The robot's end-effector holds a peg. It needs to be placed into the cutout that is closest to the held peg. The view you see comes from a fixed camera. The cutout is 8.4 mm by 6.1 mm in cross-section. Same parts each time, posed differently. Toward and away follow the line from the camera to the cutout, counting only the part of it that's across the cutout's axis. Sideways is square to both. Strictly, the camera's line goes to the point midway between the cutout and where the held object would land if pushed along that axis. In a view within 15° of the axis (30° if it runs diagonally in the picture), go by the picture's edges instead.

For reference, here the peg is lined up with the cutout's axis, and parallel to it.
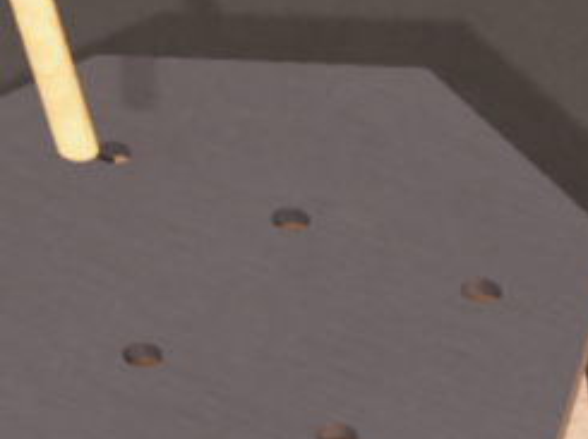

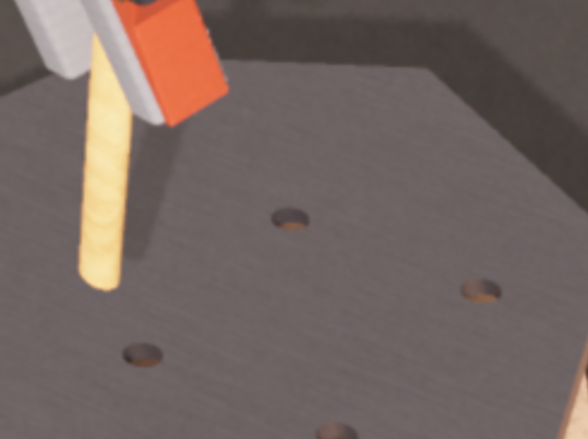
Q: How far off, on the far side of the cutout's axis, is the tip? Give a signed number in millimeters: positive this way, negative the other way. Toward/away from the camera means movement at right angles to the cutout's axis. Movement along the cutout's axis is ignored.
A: -2.8

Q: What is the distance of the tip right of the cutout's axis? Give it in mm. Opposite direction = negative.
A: -3.0

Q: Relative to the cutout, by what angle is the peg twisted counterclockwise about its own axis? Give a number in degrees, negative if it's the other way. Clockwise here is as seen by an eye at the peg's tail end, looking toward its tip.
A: -2

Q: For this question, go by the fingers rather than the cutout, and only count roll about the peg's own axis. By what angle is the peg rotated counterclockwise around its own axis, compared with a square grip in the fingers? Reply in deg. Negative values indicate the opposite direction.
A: +17

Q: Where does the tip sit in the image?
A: (99, 274)

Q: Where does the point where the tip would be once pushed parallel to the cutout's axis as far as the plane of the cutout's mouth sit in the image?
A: (129, 369)

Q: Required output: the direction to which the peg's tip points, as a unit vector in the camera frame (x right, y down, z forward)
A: [-0.23, 0.55, 0.80]

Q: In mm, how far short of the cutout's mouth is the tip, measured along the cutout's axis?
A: 22.8 mm
